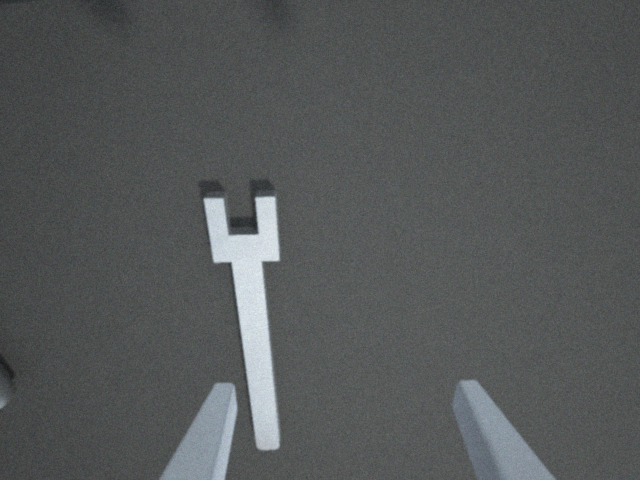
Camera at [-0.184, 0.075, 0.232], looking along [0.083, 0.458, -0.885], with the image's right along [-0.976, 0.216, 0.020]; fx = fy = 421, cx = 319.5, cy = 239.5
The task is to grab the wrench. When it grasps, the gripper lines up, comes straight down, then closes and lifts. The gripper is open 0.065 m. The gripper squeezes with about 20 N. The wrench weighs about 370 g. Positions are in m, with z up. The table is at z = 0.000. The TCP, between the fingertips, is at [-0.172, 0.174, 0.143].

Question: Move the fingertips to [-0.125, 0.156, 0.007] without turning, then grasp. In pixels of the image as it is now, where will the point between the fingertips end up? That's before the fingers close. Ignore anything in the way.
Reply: [241, 200]

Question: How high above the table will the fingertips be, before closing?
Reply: 0.007 m

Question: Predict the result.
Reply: It swings in the fingers, since they grip too far from its center of mass.

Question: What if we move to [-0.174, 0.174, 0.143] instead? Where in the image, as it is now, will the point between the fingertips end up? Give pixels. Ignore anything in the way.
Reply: [351, 393]

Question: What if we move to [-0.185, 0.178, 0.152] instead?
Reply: [395, 422]

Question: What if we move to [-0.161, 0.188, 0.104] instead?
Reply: [317, 348]

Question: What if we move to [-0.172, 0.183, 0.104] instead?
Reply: [343, 333]

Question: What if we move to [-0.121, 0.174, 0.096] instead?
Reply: [214, 324]

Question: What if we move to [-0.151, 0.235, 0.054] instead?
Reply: [317, 350]

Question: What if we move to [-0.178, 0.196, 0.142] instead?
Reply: [376, 438]

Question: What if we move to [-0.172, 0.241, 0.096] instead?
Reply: [365, 416]
